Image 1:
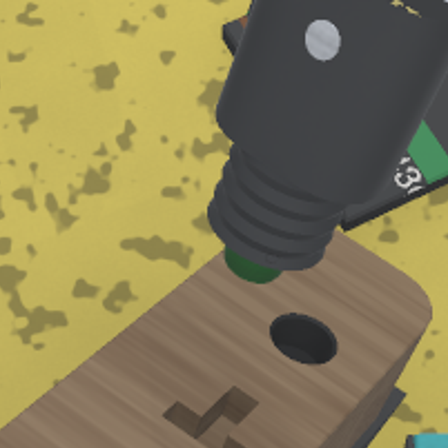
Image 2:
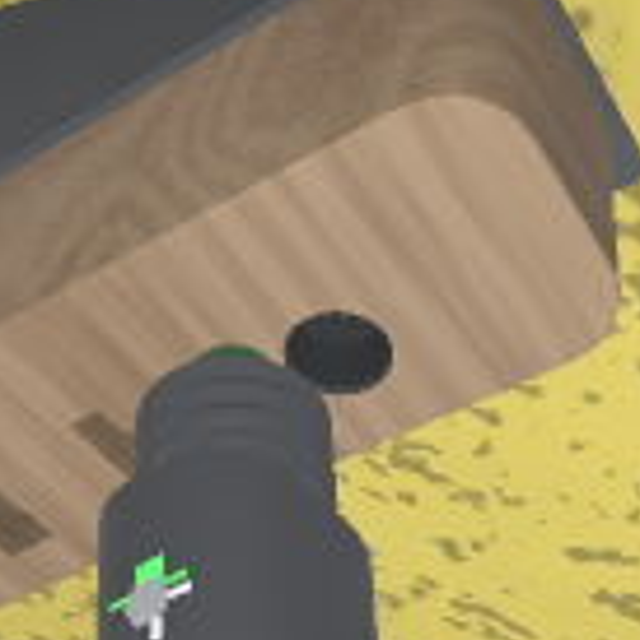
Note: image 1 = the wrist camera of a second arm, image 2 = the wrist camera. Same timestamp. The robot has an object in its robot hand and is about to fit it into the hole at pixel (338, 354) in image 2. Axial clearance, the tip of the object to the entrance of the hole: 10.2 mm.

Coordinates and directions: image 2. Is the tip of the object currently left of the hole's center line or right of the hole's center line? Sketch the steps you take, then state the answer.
Tip at (232, 378), hole at (338, 354)
Gap along the axis ≈ 10.2 mm
Pushed straight in, it lands at (238, 300)
Its miss has a component of 102.6 px left
Scale that way ≈ 10.2 px/mm
Offset = 102.6 / 10.2 = 10.1 mm
So: Left
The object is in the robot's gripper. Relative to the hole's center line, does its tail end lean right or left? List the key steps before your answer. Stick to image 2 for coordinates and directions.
Tip at (232, 378)
30 mm back along its center line: (241, 632)
If it were straight, that would be at (214, 636)
The difference has a component of 26.8 px right
At about 11.8 px/mm, that's 26.8 / 11.8 = 2.3 mm
Its tail end leans asin(2.3 / 30) = 4° that way, so its tip points left
So: Right
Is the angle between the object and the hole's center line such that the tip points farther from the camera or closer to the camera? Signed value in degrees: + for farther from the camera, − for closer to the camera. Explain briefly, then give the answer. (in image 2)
If it were straight, the object would be seen about 45° from end-on
It's seen about 43° from end-on
Its tail end leans 45 - 43 = 2° closer to the camera, so its tip points farther from the camera
So: +2
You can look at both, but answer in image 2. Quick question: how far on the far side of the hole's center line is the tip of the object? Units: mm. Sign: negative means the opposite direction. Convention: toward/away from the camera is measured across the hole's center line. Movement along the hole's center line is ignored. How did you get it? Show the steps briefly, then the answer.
Image 2: tip at (232, 378), hole at (338, 354)
Image 1: tip at (250, 264), hole at (303, 338)
Let g be the gap along the axis, d the offset away from image 2's camera, and s the offset to the right in image 2
s ≈ -10.1 mm
In image 2 it looks 2.6 mm out along the axis: 0.69 g + 0.72 d + 0.03 s = 2.6
In image 1 it looks 6.7 mm out along the axis: 0.76 g - 0.51 d + 0.4 s = 6.7
Solving: g = 10.2 mm, d = -5.8 mm
So: -5.8
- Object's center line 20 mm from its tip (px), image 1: (301, 149)
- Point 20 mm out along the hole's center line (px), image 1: (348, 238)
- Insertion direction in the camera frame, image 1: [-0.25, 0.58, 0.78]
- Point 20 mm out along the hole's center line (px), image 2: (333, 508)
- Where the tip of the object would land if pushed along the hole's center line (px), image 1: (232, 314)
